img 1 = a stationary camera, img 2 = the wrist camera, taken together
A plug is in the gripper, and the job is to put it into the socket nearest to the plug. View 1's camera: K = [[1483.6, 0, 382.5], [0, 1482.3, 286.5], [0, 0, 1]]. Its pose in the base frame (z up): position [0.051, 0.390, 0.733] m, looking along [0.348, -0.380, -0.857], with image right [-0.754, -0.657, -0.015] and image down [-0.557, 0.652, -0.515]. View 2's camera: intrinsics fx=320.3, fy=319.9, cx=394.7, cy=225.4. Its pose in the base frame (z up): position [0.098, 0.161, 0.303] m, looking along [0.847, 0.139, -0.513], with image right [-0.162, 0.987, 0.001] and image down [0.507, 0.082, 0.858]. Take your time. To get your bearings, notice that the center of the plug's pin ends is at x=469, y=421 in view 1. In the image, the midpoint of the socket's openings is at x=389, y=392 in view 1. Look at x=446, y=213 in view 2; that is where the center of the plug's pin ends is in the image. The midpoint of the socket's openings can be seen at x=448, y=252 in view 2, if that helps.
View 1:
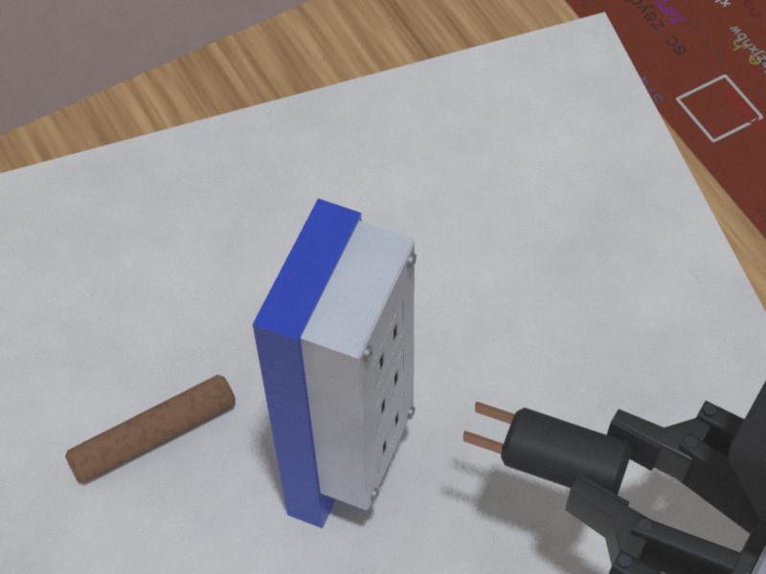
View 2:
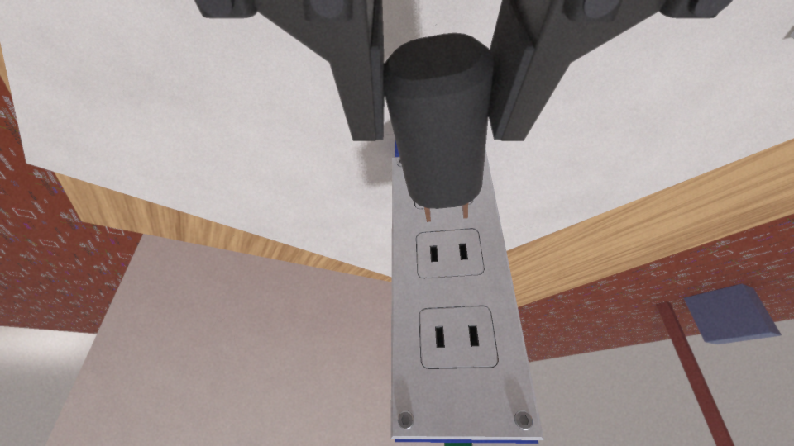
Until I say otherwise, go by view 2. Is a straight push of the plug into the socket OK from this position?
Yes. It's lined up and straight, so push it straight in.

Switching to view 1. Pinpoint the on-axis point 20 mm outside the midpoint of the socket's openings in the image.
x=439, y=410

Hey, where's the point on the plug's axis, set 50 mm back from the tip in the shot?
x=600, y=465

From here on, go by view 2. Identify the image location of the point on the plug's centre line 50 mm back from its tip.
x=437, y=94

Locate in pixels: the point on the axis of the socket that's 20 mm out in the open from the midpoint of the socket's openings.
x=447, y=229

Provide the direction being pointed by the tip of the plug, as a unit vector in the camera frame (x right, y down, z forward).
[0.18, 0.49, 0.85]

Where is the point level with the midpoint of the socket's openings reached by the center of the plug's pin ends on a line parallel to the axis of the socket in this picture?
x=448, y=252

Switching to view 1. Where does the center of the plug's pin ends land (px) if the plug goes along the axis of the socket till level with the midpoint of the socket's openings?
x=389, y=392
